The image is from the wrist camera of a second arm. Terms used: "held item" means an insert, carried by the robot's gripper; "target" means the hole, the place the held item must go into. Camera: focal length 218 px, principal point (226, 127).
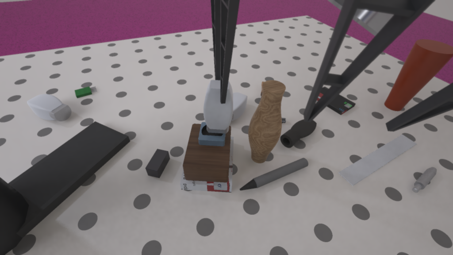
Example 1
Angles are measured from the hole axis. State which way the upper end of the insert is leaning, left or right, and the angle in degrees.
Right, 1.7 degrees

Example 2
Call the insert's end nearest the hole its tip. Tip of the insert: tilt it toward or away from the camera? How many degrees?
Away, 3.3°

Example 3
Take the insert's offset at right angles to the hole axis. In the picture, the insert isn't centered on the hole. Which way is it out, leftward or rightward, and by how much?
Rightward, 5.5 mm

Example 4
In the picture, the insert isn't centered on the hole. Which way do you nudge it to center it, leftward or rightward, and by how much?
Leftward, 5.5 mm
